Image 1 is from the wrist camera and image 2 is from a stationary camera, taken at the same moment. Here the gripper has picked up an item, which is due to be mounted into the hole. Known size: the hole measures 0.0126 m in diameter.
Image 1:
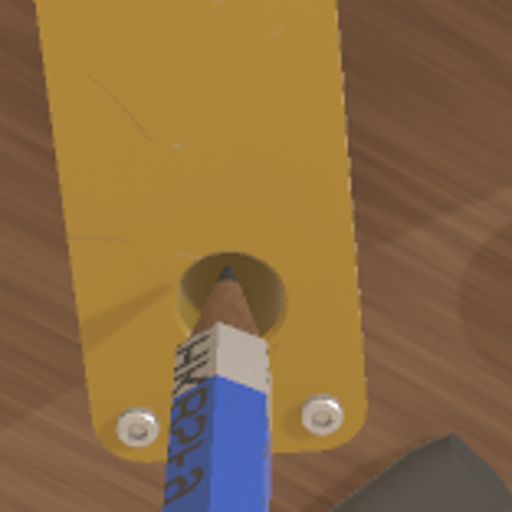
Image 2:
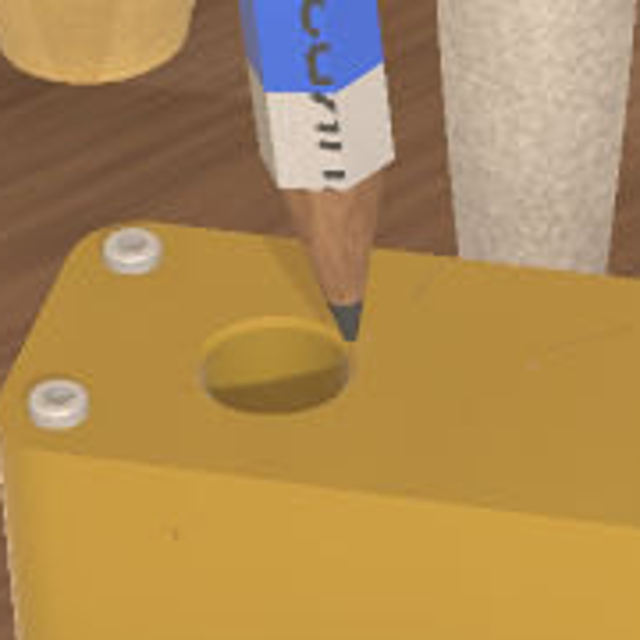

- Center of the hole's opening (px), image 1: x=229, y=302
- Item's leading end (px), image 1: x=228, y=269
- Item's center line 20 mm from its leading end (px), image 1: x=223, y=381
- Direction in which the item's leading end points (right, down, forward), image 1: [0.00, -0.41, 0.91]
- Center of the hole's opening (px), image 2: x=275, y=365
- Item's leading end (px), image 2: x=350, y=338
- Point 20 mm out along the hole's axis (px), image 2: x=266, y=158
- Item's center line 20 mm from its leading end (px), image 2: x=323, y=125
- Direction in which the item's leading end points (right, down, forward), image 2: [0.12, 0.72, 0.68]
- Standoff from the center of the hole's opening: 4.0 mm
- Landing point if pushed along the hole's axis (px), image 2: x=351, y=378
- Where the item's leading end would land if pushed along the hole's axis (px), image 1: x=229, y=252
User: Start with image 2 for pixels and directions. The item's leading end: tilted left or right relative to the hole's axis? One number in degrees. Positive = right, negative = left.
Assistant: 5
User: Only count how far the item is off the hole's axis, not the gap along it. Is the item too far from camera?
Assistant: No
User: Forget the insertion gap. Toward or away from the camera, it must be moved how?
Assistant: Away from the camera
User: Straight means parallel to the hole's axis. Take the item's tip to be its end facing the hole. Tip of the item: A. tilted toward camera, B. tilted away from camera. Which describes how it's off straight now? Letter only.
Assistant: A
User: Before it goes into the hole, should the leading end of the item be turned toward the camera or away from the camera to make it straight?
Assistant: away
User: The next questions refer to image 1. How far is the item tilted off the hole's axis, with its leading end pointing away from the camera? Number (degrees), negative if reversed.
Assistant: -5
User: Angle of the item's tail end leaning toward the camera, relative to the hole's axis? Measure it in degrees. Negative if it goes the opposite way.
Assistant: -5
